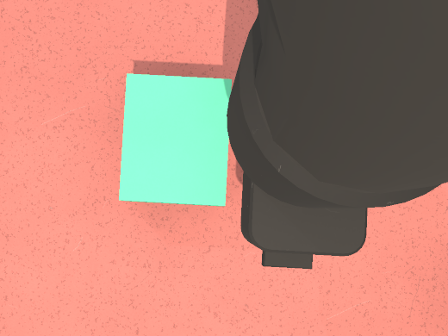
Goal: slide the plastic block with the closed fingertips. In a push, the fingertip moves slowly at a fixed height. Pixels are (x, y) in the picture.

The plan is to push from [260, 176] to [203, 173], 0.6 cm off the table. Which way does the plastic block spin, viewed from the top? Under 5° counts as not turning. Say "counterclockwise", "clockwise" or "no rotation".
clockwise

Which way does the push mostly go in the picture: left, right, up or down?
left
